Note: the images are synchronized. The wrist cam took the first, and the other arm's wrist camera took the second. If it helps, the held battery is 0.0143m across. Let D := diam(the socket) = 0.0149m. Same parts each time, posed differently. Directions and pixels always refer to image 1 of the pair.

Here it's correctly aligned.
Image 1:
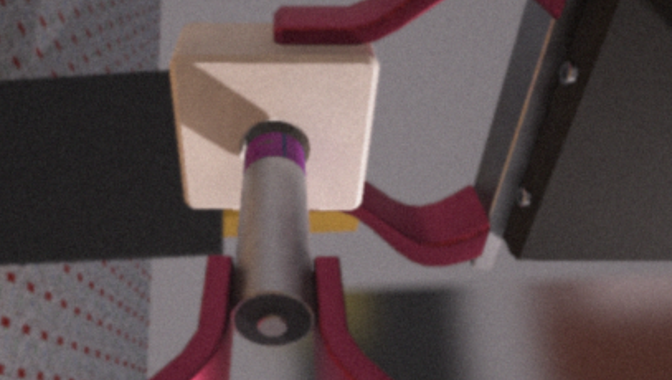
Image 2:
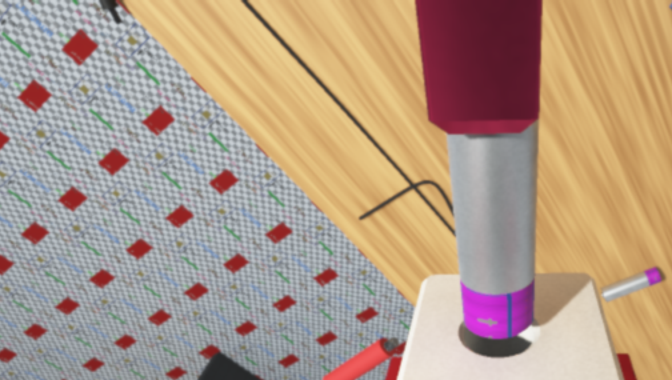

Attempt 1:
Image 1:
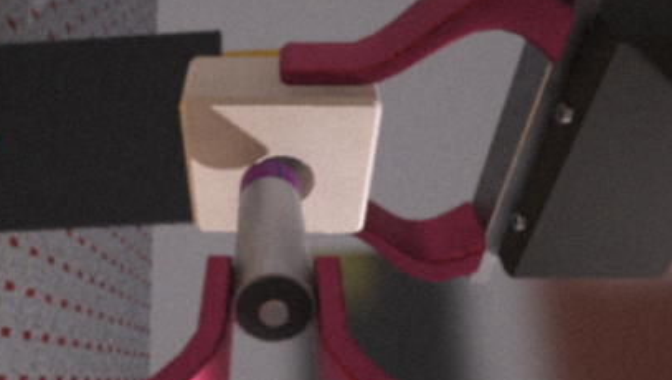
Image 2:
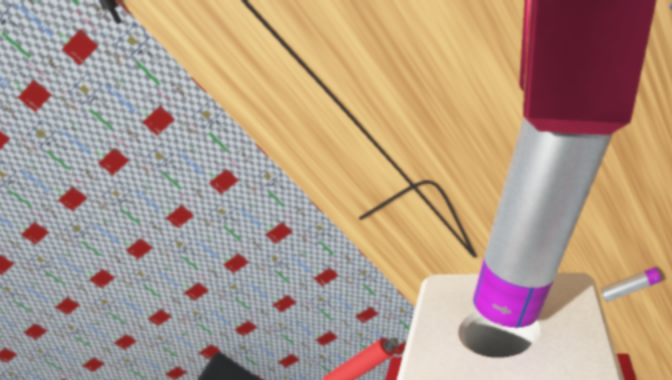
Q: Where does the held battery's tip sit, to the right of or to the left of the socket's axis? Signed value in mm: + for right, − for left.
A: -2.9
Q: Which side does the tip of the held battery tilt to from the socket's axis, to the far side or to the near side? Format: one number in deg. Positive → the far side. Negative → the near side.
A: 16.0
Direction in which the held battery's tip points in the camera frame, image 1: [-0.01, -0.46, 0.89]

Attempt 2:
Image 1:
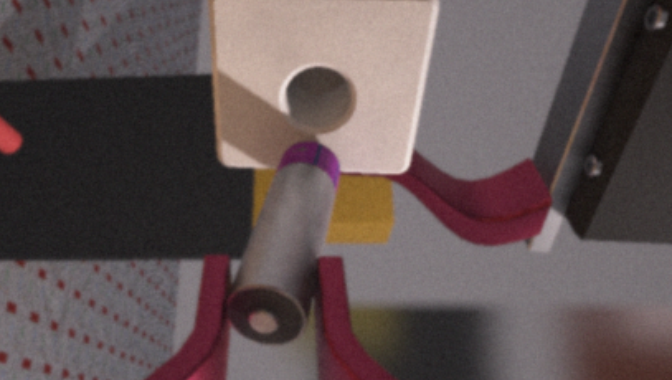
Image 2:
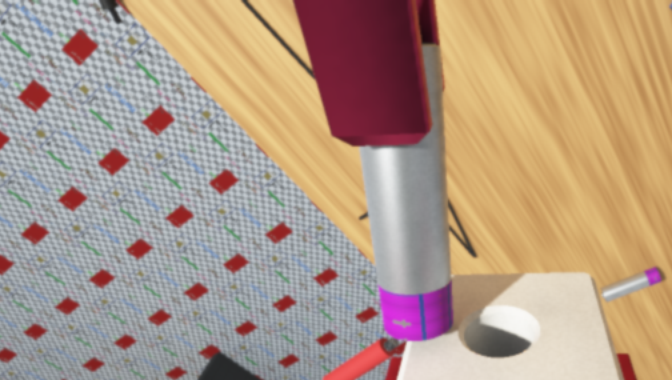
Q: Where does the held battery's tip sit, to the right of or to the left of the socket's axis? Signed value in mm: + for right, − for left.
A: -1.2
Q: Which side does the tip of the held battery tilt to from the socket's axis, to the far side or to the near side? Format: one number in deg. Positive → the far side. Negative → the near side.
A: 2.2
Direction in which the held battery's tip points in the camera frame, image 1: [0.21, -0.58, 0.79]

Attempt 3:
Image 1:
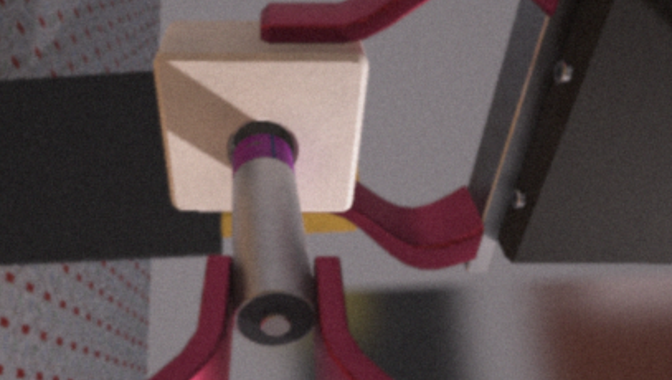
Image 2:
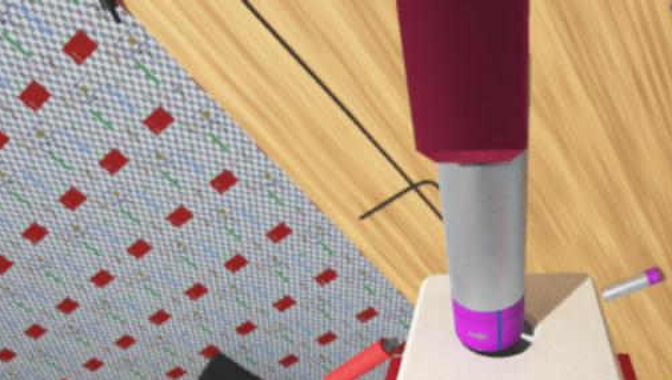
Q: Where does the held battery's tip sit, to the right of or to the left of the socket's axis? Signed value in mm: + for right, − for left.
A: 0.0
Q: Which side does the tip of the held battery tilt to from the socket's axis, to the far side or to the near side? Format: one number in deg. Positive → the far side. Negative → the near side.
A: 0.7
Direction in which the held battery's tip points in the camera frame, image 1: [-0.05, -0.62, 0.78]
